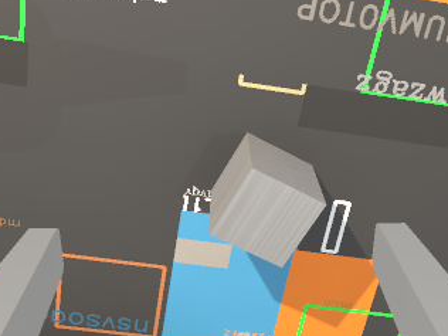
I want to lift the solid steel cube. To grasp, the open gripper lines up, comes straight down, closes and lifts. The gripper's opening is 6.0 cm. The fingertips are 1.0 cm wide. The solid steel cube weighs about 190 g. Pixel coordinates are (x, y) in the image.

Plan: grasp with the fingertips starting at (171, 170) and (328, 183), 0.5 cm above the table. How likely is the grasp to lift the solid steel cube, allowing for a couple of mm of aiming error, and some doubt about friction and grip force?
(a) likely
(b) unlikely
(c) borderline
a
